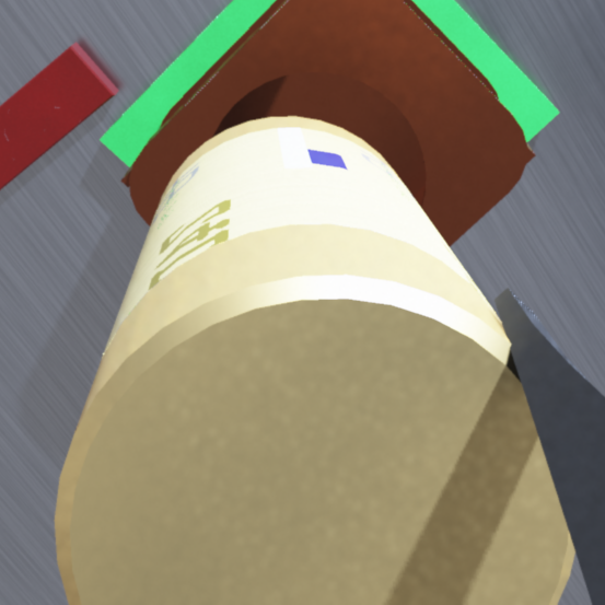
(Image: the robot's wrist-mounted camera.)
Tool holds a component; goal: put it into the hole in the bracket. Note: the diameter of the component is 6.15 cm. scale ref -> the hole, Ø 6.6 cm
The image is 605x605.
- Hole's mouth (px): (315, 181)
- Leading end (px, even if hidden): (285, 246)
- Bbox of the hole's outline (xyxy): [204, 72, 425, 283]
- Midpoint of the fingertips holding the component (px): (331, 461)
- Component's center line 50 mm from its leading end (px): (294, 312)
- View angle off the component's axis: 15°
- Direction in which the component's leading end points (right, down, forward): [-0.10, -0.23, 0.97]
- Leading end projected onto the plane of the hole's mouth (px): (296, 165)

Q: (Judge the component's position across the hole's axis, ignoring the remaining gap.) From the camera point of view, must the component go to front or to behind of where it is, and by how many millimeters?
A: To behind, 4.5 mm

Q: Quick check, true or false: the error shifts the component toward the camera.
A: True

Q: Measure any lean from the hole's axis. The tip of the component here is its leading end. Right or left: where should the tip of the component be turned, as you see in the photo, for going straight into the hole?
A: right

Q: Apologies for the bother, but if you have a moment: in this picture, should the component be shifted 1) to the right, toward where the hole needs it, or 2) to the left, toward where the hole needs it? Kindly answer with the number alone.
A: 1

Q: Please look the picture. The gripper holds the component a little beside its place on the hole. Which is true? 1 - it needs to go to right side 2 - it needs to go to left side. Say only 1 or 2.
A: 1

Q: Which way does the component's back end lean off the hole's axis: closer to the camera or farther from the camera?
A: Closer

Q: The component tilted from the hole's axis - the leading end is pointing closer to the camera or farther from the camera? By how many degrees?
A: Farther, 5°
